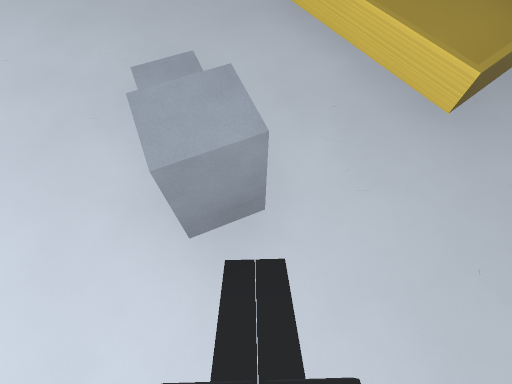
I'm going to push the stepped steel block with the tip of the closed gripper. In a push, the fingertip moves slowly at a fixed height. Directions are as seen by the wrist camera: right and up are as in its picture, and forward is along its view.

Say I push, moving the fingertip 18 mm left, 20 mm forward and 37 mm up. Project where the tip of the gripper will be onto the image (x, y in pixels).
[214, 173]

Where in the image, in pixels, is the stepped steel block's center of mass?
[197, 141]

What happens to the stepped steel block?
It slides along with almost no turn.
